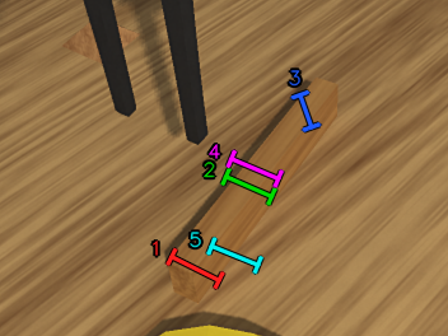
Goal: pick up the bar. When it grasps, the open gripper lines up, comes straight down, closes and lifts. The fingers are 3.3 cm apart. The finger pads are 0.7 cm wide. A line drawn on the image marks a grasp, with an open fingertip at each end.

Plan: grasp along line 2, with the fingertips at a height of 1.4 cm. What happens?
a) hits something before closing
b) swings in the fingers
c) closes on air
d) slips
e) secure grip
e
